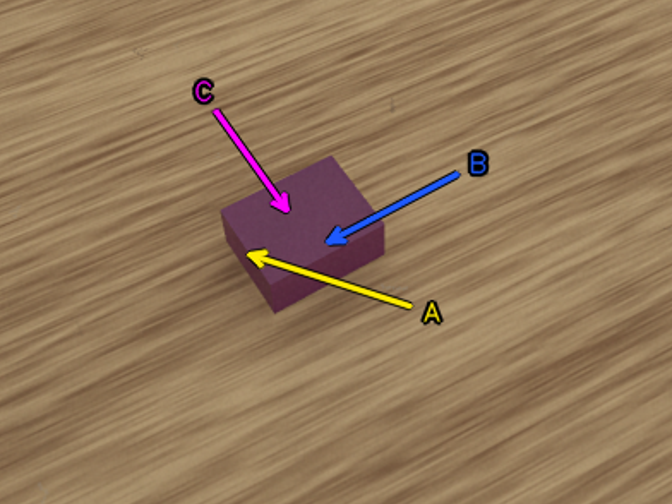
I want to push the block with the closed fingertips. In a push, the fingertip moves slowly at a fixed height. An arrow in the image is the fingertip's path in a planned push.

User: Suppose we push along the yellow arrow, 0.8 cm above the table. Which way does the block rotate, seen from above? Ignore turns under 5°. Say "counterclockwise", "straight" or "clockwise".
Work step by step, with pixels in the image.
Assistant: The push goes from [409, 306] to [250, 254].
In the image, it goes mostly left.
The center of mass is at [303, 232].
The push's line passes below the center of mass.
Pushing left, below the center of mass, turns it clockwise.
Answer: clockwise
